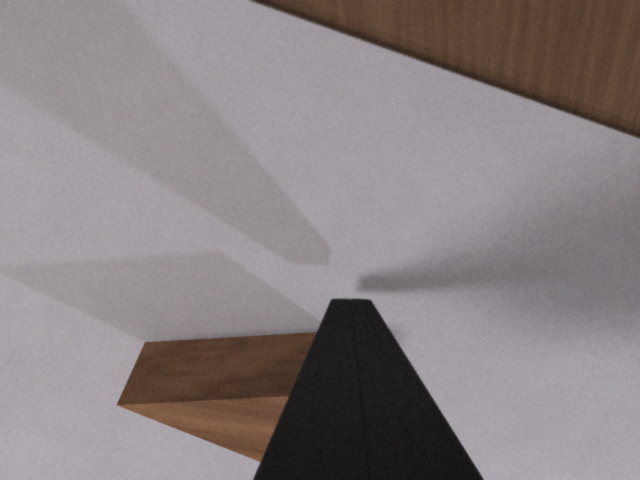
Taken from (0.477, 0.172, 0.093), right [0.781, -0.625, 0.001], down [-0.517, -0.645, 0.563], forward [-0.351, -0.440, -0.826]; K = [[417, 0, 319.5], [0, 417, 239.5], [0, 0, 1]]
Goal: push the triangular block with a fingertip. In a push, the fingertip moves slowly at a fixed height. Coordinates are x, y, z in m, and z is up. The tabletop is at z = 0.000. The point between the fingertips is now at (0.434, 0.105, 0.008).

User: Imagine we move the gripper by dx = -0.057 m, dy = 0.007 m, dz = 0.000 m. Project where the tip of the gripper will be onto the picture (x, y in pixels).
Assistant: (192, 375)

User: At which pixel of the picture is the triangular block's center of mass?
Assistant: (255, 394)

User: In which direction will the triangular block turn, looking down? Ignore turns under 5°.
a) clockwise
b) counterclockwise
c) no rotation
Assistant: b
